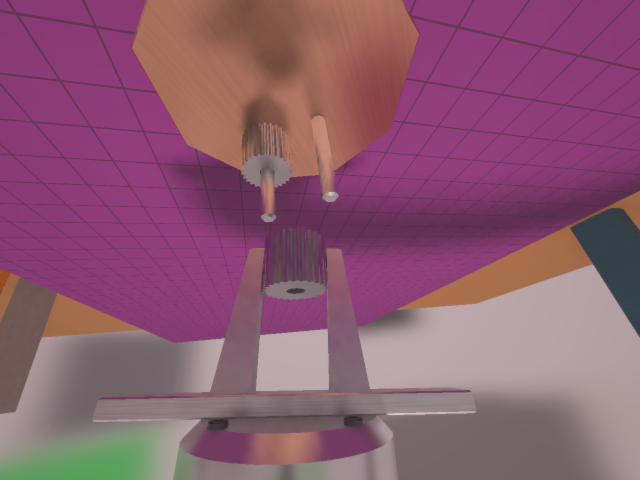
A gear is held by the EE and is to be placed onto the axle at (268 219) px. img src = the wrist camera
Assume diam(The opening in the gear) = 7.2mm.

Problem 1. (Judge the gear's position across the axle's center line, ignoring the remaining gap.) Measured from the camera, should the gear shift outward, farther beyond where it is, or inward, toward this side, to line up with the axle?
Outward
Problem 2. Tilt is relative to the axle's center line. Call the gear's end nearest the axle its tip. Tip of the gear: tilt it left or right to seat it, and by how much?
Left by 3°
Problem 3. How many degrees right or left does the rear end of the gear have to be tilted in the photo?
3° right.
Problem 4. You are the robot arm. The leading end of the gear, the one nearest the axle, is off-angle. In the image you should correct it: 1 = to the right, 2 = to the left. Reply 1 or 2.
2
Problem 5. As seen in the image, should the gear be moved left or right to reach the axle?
Left
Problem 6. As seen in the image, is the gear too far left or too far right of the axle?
Too far right
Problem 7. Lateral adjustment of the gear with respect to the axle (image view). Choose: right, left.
Left
